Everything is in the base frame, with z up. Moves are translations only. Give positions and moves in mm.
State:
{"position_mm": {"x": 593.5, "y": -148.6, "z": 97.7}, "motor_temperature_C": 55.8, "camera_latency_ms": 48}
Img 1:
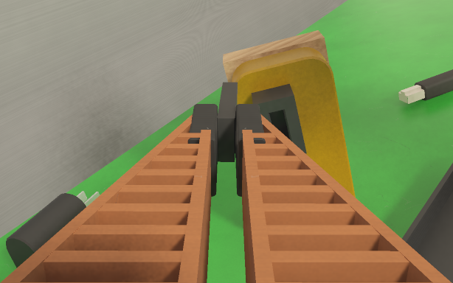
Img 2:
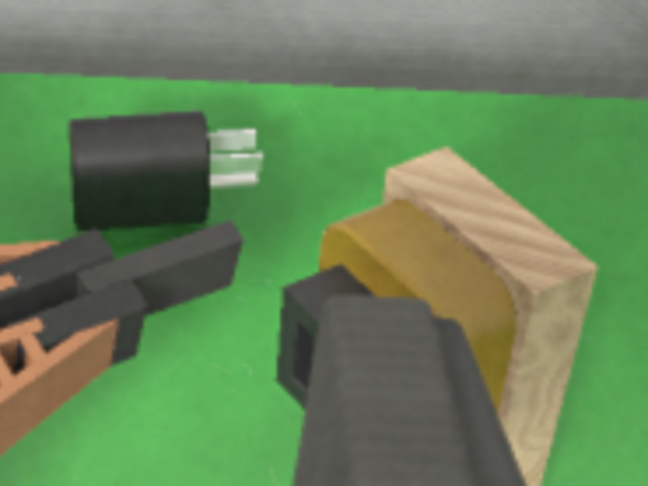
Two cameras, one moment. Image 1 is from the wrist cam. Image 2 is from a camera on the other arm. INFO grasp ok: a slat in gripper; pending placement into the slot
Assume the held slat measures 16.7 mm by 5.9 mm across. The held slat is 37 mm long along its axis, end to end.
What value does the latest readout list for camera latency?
48 ms
